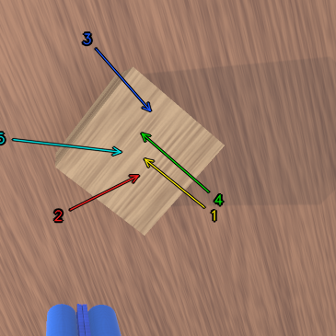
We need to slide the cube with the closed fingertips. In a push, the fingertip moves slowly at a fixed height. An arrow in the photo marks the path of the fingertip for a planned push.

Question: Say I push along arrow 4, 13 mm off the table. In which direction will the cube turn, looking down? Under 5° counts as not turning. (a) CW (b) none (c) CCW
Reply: c
